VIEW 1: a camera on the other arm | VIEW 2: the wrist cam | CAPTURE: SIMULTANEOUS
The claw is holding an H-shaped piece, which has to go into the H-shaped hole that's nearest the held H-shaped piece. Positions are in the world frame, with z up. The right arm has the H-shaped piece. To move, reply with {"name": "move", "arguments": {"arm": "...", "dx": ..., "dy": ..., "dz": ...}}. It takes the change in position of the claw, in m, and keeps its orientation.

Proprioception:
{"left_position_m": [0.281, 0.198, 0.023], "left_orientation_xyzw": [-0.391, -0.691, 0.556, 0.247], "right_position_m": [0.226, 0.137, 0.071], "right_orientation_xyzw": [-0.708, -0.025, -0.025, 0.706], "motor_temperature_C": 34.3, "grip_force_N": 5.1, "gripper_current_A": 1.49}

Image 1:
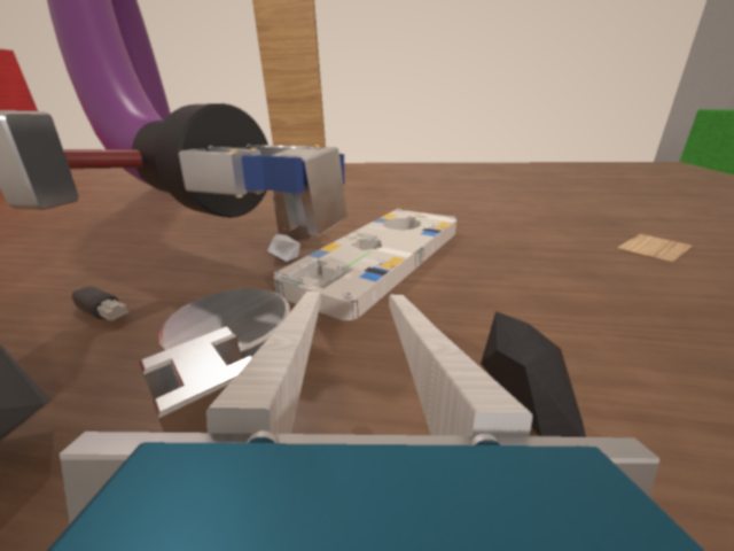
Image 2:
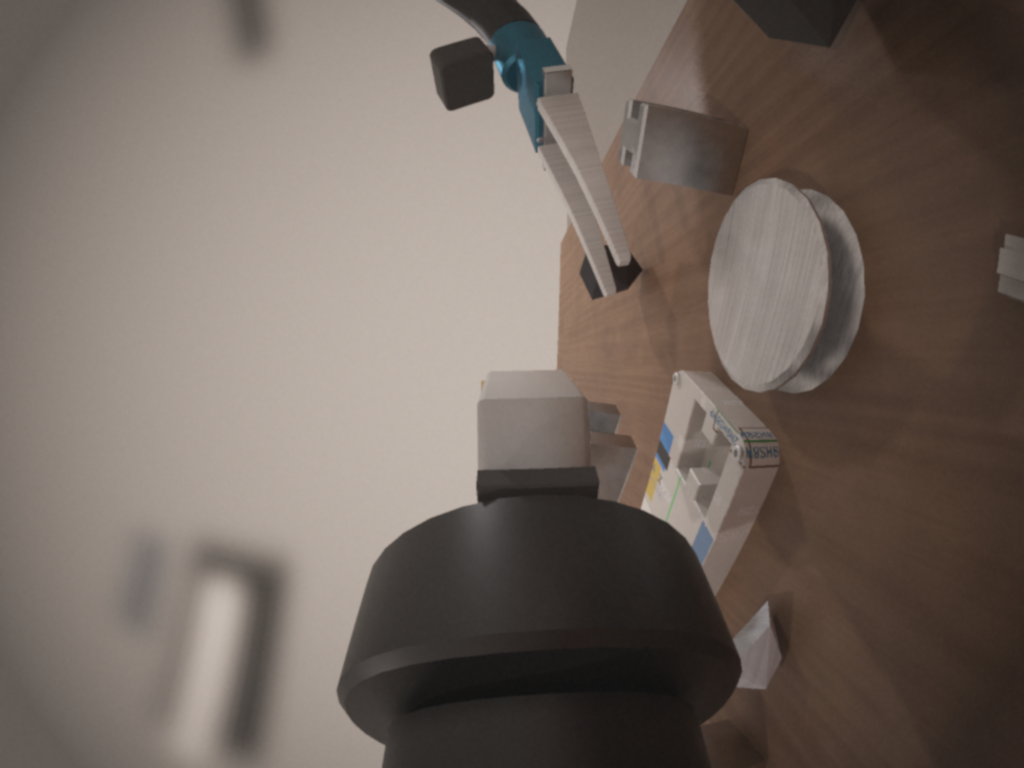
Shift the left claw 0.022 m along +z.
{"name": "move", "arguments": {"arm": "left", "dx": 0.000, "dy": 0.000, "dz": 0.022}}
